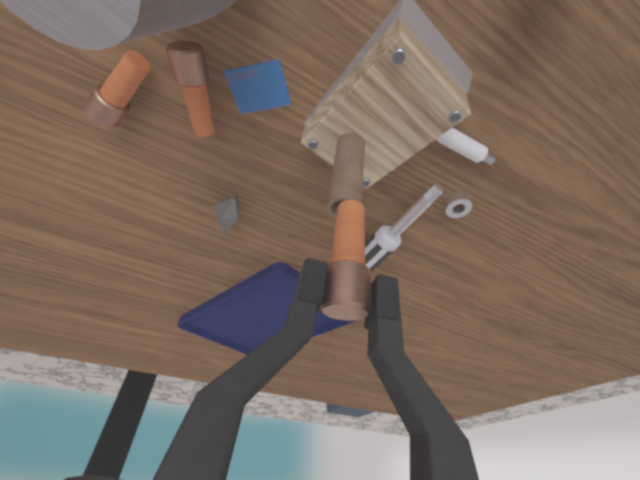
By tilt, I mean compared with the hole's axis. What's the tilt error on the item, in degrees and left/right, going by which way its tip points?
2° left
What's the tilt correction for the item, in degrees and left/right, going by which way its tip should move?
2° right
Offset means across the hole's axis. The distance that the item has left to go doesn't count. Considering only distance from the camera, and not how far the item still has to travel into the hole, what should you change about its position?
Move it farther from the camera
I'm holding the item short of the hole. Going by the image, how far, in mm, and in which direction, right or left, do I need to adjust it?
3 mm, left
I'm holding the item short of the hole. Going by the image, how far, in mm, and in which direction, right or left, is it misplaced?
3 mm, right
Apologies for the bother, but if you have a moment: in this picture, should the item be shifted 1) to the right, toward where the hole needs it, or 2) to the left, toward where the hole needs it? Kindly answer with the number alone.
2
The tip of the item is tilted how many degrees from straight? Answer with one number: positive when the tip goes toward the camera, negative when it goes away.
+2°
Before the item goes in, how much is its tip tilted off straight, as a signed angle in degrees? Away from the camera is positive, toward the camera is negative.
-2°
